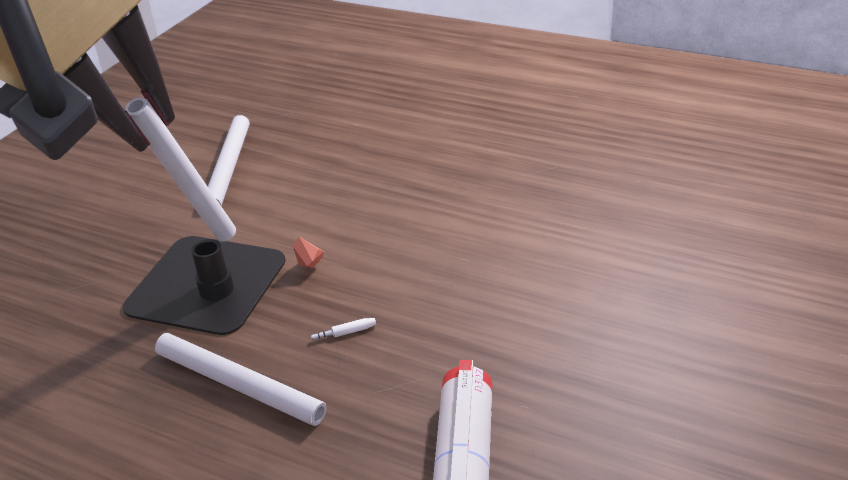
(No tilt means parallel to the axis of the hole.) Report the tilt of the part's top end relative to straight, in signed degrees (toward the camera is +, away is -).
+11.4°

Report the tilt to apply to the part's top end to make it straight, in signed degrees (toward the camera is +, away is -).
-11.4°

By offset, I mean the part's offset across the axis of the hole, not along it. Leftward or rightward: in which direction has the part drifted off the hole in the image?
Rightward

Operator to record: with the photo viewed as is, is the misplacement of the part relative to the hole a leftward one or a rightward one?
Rightward

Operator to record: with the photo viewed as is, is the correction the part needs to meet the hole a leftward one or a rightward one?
Leftward

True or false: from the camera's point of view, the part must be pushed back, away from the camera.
False

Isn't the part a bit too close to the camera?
No

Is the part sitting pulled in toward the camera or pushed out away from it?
Pushed out away from the camera, 8.0 mm.

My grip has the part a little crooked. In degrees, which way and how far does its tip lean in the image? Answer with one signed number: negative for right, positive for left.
-15.5°

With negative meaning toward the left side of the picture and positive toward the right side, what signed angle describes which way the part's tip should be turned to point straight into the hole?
-15.5°
